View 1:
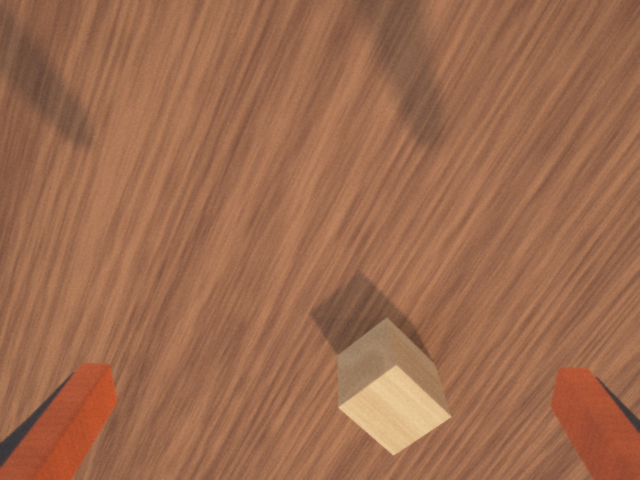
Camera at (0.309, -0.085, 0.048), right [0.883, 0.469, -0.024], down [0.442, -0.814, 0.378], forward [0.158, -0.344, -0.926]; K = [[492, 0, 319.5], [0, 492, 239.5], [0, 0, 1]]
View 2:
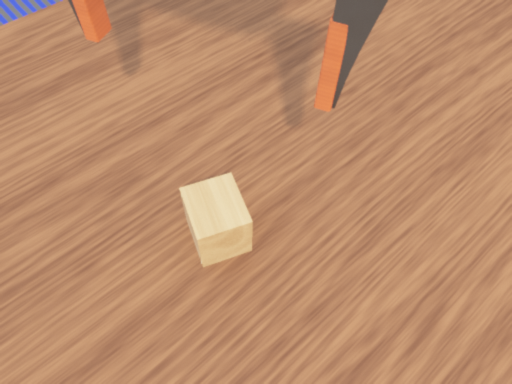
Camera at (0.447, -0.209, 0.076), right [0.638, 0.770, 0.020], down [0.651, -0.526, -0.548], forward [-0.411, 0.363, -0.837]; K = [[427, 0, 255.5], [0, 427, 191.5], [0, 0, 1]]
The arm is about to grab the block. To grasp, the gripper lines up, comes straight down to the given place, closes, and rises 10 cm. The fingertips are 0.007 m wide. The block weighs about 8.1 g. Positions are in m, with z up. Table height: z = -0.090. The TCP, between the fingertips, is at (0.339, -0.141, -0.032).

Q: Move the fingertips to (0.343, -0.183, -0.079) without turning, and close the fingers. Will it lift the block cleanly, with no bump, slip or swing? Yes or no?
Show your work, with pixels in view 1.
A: Open fingertips: (145, 384) and (417, 387)
Their height above the table: 0.011 m
Way in: a finger hits the block at (426, 430).
Answer: No

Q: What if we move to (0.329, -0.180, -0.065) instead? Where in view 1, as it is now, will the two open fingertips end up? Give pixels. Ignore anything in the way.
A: (83, 389) and (387, 392)

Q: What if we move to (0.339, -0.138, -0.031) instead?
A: (118, 373) and (563, 377)

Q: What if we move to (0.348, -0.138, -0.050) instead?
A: (187, 337) and (559, 340)
